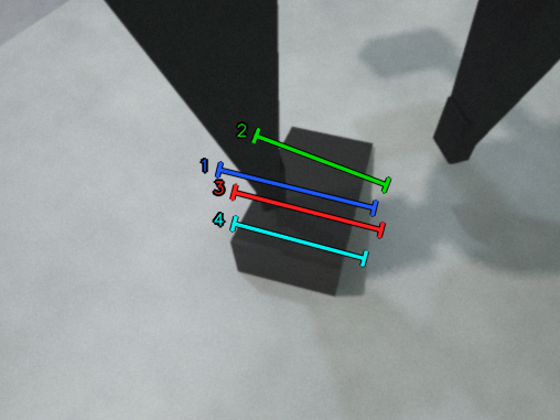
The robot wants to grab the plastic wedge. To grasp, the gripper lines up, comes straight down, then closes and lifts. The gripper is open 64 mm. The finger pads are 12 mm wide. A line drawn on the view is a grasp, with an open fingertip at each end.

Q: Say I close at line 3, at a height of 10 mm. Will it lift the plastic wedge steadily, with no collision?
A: Yes
